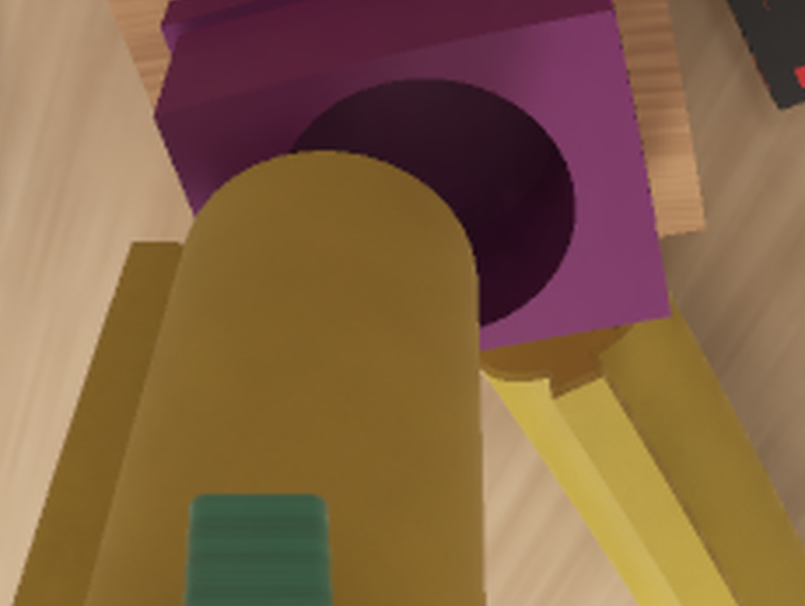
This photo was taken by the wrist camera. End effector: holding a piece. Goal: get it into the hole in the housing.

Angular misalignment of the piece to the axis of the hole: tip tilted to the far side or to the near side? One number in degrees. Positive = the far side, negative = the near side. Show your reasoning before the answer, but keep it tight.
If it were straight, the piece would be seen about 31° from end-on
It's seen about 30° from end-on
Its tail end leans 31 - 30 = 1° to the near side, so its tip points to the far side
Final answer: 1
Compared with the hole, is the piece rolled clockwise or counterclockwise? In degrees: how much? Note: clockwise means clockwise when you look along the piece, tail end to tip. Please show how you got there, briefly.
Across its tip, its midline runs from (168, 270) to (490, 290)
Matched to the hole, that would run from (177, 312) to (487, 246)
So it's rolled about 18° clockwise
Final answer: 18° clockwise
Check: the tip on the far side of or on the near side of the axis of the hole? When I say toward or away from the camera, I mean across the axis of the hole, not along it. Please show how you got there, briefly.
Tip at (328, 278), hole at (425, 213)
Gap along the axis ≈ 7.1 mm
Pushed straight in, it lands at (330, 251)
Its miss has a component of 38.7 px to the far side
Scale that way ≈ 6.44 px/mm
Offset = 38.7 / 6.44 = 6.0 mm
Final answer: Far side
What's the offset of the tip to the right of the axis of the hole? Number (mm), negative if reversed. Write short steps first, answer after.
Tip at (328, 278), hole at (425, 213)
Gap along the axis ≈ 7.1 mm
Pushed straight in, it lands at (330, 251)
Its miss has a component of 95.3 px left
Scale that way ≈ 7.58 px/mm
Offset = 95.3 / 7.58 = 12.6 mm
Final answer: -12.6
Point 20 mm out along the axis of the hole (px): (429, 291)
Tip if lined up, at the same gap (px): (426, 239)
